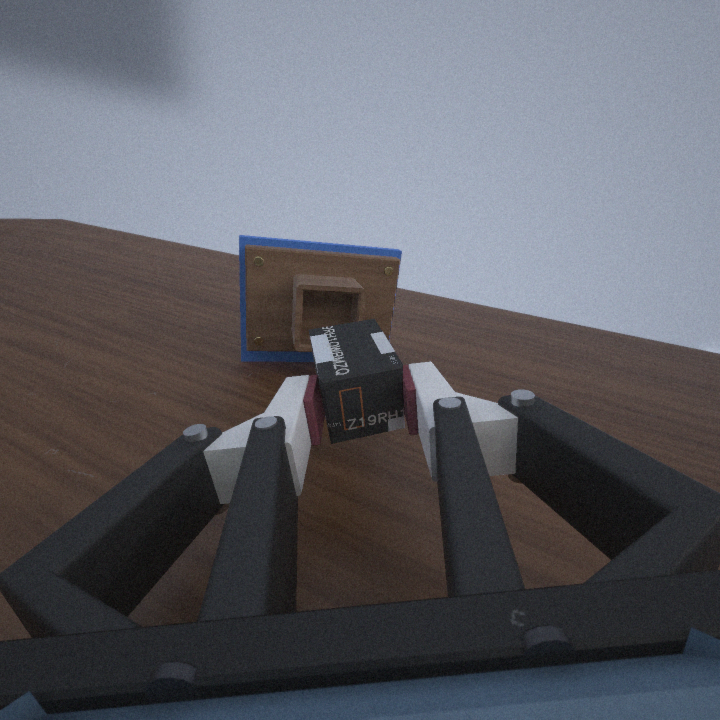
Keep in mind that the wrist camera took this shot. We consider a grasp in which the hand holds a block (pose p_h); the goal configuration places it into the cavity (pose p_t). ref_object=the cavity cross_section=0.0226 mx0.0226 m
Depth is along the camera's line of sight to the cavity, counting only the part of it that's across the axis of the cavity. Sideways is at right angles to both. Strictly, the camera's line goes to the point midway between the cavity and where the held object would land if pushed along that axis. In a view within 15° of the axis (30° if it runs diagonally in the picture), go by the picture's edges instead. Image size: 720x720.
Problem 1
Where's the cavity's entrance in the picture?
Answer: (329, 320)

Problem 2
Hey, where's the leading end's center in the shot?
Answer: (345, 352)

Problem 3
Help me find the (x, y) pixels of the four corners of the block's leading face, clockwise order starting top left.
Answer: (310, 330), (372, 320), (376, 371), (319, 382)

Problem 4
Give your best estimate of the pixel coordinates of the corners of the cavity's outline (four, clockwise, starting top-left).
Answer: (303, 291), (359, 294), (353, 346), (300, 345)

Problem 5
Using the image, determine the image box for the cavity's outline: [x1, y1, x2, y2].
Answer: [300, 291, 359, 346]

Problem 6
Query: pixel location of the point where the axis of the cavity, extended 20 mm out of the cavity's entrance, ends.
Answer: (337, 336)

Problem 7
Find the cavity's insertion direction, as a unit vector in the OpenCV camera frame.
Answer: [-0.23, -0.40, 0.89]

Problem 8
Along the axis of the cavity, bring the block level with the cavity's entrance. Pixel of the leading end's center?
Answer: (332, 324)

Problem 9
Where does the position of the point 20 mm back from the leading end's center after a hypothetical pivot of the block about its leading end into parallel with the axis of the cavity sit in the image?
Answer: (357, 377)

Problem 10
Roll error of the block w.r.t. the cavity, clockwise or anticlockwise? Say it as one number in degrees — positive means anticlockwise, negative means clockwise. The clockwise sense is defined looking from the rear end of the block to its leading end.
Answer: 12

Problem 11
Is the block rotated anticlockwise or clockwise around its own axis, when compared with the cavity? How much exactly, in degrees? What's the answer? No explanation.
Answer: 12° anticlockwise

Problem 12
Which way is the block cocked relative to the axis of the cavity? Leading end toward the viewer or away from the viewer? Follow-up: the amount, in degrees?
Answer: 5° toward

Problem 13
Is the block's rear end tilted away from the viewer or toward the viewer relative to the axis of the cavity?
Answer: away

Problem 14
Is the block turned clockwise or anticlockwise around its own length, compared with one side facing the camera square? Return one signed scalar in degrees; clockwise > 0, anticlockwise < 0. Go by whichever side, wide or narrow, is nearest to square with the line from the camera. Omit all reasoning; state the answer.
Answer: 12
